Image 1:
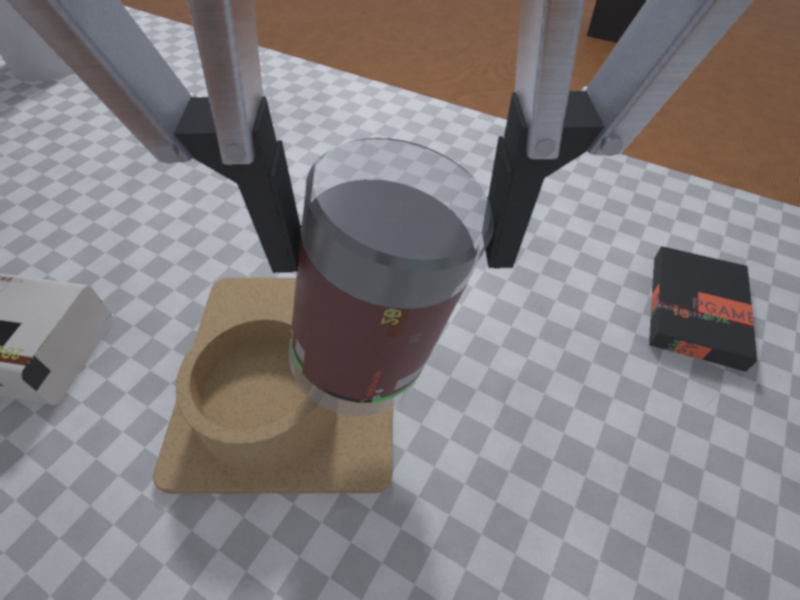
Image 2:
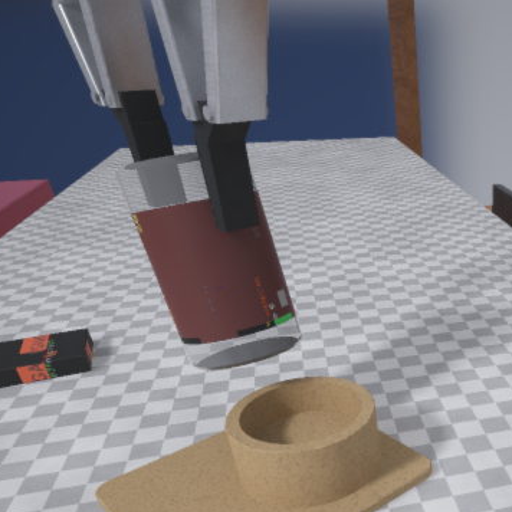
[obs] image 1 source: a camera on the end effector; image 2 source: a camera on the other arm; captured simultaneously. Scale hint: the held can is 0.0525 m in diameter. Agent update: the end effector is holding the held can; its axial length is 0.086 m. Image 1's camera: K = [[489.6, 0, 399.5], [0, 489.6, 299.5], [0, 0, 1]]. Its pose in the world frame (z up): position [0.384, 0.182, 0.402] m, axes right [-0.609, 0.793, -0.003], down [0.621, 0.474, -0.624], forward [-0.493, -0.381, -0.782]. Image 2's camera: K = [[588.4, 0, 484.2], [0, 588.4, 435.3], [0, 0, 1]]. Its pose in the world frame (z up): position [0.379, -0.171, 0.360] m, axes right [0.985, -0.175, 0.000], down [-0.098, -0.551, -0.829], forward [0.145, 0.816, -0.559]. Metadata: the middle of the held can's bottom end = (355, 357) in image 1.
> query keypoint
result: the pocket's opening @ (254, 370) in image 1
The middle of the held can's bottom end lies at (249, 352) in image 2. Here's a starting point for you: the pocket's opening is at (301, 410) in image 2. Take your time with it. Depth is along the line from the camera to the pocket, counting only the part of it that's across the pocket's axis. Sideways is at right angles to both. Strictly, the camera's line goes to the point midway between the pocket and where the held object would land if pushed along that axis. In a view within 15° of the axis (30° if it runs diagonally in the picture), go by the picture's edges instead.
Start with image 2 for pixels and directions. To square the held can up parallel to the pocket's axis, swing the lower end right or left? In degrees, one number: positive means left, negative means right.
6
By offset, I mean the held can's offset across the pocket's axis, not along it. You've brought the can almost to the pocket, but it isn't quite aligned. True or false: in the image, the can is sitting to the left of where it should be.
True
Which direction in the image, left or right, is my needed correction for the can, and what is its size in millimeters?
Right, 17.1 mm
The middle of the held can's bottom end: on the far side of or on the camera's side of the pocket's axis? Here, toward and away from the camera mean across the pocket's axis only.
far side
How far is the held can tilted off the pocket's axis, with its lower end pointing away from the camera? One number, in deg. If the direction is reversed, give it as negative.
-12
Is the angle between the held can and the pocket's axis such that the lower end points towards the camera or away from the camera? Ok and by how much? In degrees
12° towards
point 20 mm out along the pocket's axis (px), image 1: (242, 344)
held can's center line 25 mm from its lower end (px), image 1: (365, 321)
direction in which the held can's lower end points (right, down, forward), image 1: [-0.22, 0.61, 0.76]
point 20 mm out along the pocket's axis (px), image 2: (293, 371)
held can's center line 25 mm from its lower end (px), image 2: (231, 301)
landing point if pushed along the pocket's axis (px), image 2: (255, 377)
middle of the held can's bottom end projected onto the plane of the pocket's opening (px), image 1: (357, 374)
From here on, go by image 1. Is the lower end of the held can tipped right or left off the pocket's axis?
left
